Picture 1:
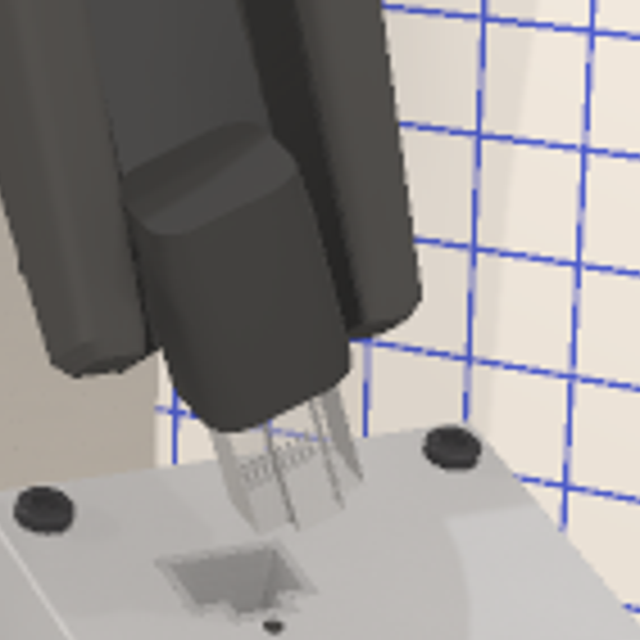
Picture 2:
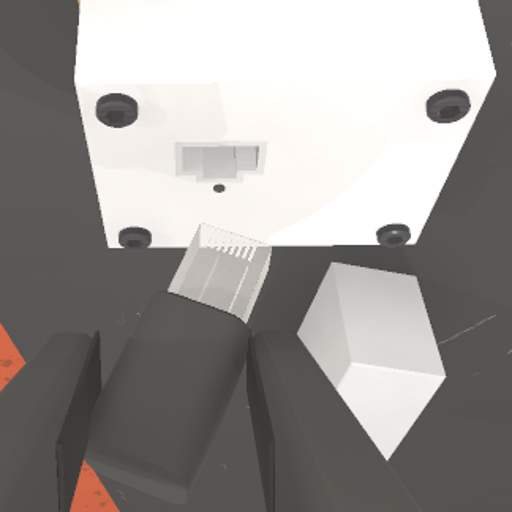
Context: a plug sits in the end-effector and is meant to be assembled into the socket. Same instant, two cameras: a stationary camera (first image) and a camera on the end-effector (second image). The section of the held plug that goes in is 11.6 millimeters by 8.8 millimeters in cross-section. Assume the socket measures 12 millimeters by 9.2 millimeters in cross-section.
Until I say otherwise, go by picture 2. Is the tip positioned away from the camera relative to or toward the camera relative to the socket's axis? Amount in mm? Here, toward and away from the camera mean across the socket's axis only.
Away, 5 mm

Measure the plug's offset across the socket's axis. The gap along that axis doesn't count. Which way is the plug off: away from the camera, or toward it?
away

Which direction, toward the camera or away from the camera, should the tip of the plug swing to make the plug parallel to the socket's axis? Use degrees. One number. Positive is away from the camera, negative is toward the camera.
-8

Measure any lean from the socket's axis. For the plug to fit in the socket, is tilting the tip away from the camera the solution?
No

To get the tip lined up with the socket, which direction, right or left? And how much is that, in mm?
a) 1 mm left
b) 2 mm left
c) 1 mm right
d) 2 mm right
b

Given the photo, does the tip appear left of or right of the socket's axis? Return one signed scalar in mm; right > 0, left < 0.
2
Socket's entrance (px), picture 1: (236, 576)
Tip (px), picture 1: (297, 494)
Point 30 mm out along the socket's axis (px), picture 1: (289, 329)
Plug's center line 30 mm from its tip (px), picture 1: (227, 252)
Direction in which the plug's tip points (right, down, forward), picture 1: [0.26, 0.69, 0.68]
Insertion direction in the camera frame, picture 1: [-0.14, 0.75, 0.65]
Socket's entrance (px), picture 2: (220, 158)
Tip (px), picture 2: (235, 245)
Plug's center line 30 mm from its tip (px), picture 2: (159, 414)
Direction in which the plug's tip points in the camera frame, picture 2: [0.37, -0.74, 0.55]
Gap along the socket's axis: 13 mm
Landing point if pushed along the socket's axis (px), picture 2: (232, 174)
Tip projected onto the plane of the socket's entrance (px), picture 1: (274, 600)

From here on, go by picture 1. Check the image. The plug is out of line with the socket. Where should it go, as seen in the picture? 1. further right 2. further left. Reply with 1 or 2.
2

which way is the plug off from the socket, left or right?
right
